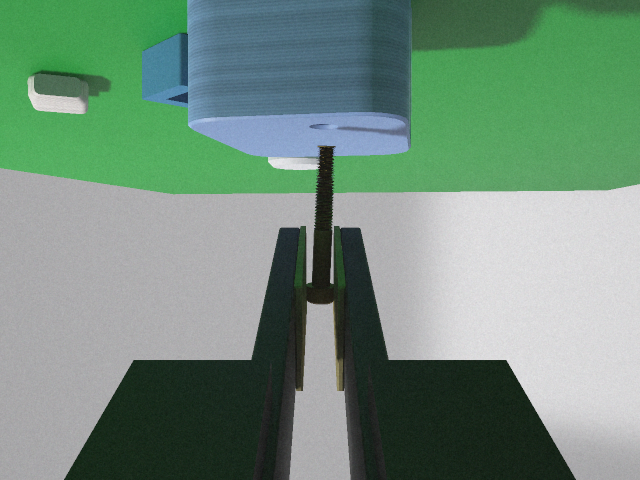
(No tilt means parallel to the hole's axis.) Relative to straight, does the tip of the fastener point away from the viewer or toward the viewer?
toward
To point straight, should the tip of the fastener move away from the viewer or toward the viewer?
away
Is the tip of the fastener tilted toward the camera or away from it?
toward
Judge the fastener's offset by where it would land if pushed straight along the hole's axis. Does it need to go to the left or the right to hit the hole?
left
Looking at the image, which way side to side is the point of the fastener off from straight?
Right
